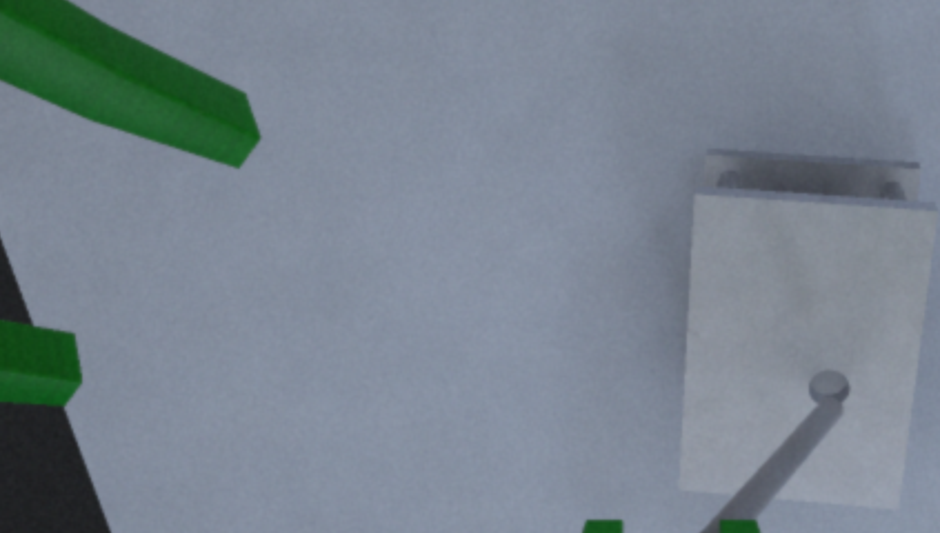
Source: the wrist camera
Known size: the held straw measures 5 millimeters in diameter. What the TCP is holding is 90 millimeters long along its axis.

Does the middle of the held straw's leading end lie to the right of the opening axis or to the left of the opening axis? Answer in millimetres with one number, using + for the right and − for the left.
0.1
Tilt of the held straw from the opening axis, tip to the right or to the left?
Right
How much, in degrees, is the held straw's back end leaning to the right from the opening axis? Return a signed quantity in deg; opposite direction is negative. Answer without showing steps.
-18
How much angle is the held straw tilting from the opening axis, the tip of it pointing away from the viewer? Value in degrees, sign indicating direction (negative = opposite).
8
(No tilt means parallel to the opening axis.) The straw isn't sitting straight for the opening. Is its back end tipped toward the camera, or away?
Toward
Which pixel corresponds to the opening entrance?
(829, 388)
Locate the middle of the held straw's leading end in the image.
(830, 409)
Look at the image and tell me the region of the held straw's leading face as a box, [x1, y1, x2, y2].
[818, 397, 843, 421]
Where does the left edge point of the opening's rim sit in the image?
(808, 389)
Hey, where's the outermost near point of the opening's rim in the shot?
(827, 370)
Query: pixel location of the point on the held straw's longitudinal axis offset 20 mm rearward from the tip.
(798, 446)
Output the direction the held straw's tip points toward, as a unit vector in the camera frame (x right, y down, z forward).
[0.41, -0.23, 0.89]
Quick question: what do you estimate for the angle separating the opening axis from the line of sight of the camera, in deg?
26°
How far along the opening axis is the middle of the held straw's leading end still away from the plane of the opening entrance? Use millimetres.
10.0 mm
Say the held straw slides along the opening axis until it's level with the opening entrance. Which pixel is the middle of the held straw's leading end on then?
(829, 386)
